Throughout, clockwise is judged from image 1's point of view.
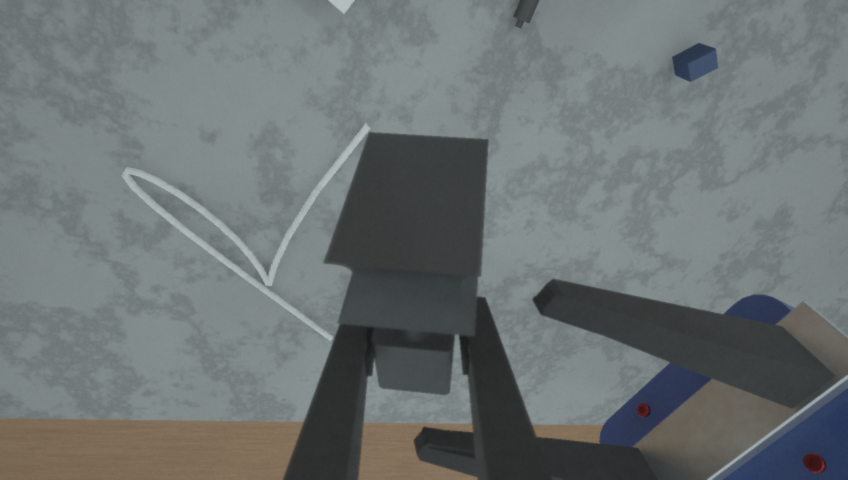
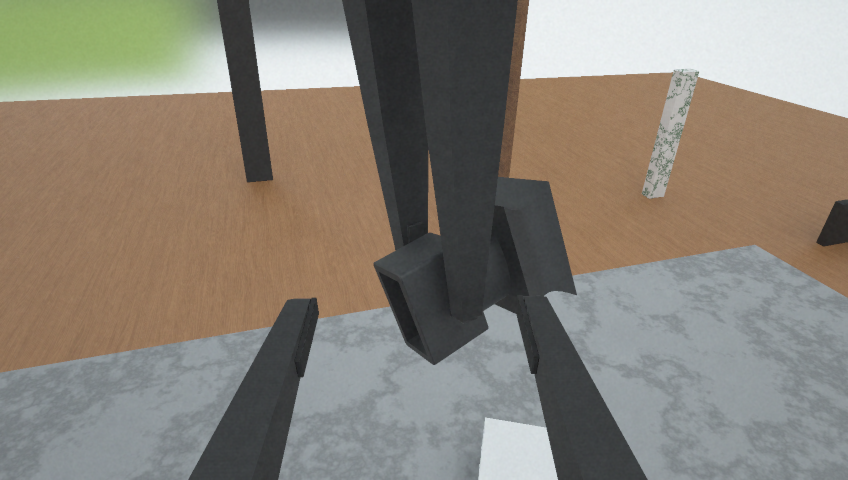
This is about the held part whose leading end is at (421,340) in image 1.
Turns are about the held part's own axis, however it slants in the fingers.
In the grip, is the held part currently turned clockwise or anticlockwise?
Clockwise
